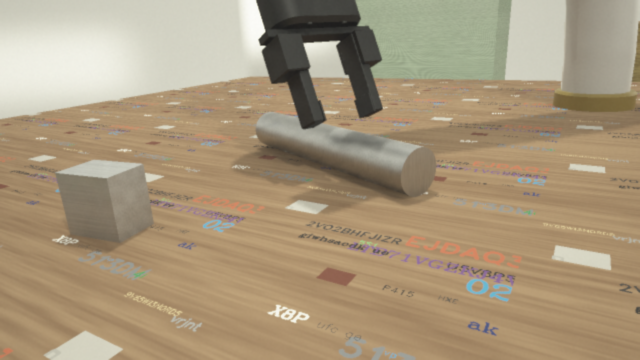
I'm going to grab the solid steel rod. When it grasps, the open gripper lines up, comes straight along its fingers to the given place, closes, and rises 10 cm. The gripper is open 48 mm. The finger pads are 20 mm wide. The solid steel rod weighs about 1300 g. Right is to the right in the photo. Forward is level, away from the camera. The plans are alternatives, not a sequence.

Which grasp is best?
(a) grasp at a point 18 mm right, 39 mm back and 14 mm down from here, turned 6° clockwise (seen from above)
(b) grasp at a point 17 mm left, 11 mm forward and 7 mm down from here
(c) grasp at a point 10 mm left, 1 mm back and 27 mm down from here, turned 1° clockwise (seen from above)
(c)

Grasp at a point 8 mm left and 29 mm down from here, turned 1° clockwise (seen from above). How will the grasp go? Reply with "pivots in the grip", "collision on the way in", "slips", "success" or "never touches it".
success

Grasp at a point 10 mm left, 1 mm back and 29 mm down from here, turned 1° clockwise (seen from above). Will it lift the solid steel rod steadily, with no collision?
Yes.

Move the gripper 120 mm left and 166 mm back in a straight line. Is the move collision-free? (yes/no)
yes

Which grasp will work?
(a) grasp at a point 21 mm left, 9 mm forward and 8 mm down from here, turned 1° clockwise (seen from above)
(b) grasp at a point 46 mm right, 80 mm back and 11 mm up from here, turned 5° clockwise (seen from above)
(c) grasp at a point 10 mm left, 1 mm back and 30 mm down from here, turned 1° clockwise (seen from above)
(c)

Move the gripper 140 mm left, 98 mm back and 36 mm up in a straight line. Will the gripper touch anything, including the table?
No

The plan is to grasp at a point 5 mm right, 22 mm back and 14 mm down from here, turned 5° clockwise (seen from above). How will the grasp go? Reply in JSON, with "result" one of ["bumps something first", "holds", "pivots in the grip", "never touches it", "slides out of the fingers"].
{"result": "slides out of the fingers"}

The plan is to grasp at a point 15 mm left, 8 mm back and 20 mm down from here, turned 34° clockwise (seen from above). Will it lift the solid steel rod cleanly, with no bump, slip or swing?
No.

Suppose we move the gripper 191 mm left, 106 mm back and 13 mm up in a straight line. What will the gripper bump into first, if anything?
Nothing
